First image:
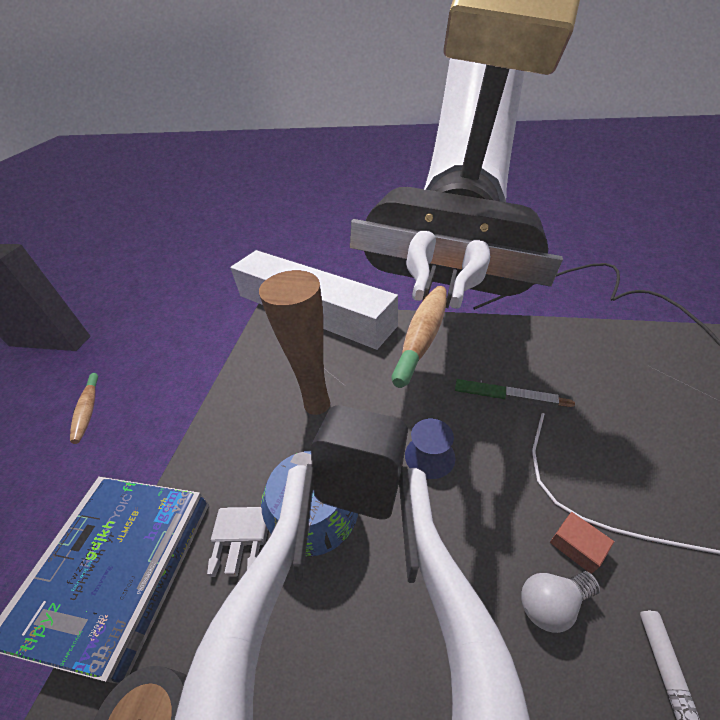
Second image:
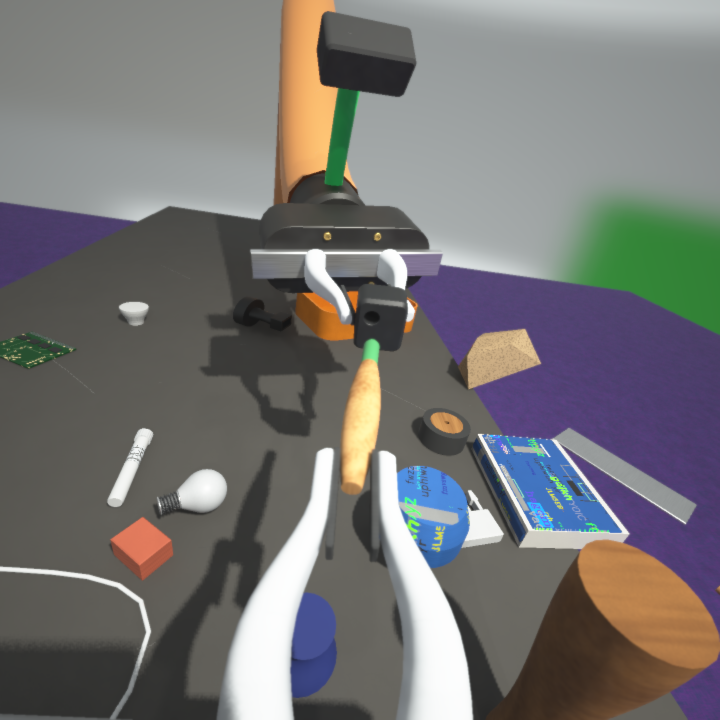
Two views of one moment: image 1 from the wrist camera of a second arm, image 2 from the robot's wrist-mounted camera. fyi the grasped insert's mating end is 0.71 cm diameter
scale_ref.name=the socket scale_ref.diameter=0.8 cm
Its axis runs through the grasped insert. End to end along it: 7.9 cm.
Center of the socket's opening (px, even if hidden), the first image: (382, 434)
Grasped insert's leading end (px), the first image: (398, 383)
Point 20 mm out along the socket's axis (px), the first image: (395, 395)
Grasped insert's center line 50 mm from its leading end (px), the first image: (428, 318)
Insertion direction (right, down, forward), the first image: [-0.27, 0.58, -0.77]
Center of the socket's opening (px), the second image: (371, 318)
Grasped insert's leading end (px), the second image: (372, 343)
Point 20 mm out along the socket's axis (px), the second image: (371, 340)
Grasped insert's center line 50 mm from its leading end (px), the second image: (361, 420)
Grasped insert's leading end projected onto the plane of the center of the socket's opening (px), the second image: (372, 314)
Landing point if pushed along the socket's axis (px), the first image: (383, 429)
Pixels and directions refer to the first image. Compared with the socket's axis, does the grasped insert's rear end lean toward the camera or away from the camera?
Toward
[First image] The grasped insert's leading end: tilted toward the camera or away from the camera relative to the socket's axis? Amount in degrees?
Away, 2.4 degrees
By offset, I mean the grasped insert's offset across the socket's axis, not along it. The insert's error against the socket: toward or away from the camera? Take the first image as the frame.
Toward
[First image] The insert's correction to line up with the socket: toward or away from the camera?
Away
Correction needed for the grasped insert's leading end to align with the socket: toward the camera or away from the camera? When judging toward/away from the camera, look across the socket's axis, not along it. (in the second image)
Away
